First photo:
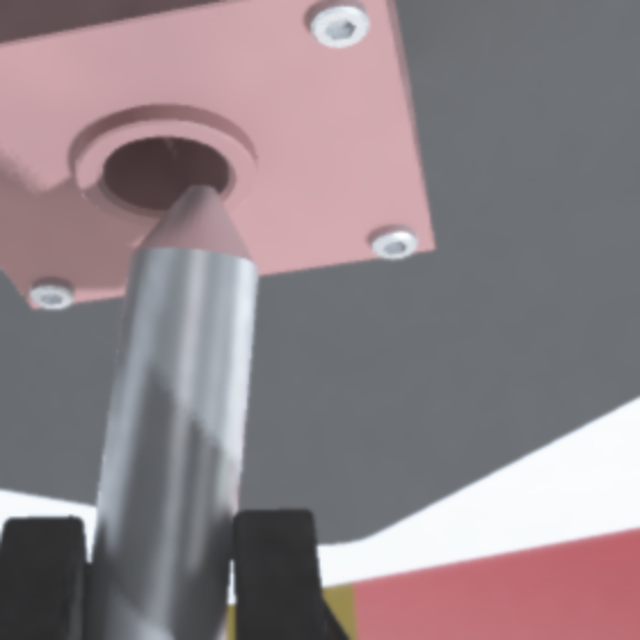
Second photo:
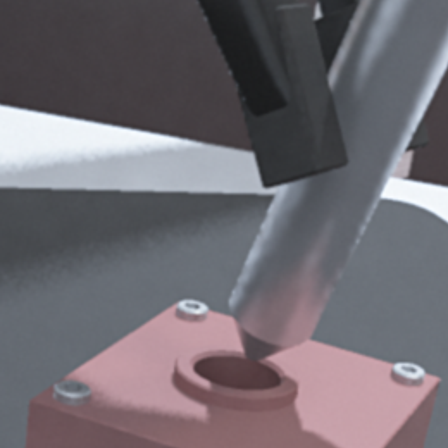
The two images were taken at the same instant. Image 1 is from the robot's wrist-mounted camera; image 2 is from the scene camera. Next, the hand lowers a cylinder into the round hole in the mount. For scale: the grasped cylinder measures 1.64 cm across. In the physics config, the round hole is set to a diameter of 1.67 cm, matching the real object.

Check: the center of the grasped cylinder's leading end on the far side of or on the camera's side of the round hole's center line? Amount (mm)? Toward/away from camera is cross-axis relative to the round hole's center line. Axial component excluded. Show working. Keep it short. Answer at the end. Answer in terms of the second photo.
The second photo: tip at (252, 354), round hole at (237, 369)
The first photo: tip at (202, 189), round hole at (166, 179)
Let g be the gap along the axis, d the offset away from the second photo's camera, and s the offset to the right in the second photo
s ≈ 2.3 mm
In the second photo it looks 3.2 mm out along the axis: 0.92 g + 0.38 d = 3.2
In the first photo it looks 4.6 mm across the axis (right is positive): 0.81 d + 0.58 s = 4.6
Solving: g = 1.8 mm, d = 4.0 mm
So: 4.0 mm to the far side
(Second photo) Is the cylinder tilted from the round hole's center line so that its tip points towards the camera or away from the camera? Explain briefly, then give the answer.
If it were straight, the cylinder would be seen about 68° from end-on
It's seen about 53° from end-on
Its tail end leans 68 - 53 = 15° towards the camera, so its tip points away from the camera
So: Away
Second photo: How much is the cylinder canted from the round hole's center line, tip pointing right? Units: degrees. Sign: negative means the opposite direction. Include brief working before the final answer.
Tip at (252, 354)
50 mm back along its center line: (358, 130)
If it were straight, that would be at (299, 83)
The difference has a component of 64.2 px right
At about 5.98 px/mm, that's 64.2 / 5.98 = 10.7 mm
Its tail end leans asin(10.7 / 50) = 12° that way, so its tip points left
So: -12
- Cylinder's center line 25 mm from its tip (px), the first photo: (180, 385)
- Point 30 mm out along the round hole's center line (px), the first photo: (161, 392)
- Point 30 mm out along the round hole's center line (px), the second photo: (264, 212)
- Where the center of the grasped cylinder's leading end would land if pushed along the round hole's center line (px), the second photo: (251, 363)
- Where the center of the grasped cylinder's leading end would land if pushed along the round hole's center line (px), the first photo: (202, 177)
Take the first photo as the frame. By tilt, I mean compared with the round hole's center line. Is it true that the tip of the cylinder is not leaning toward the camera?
No
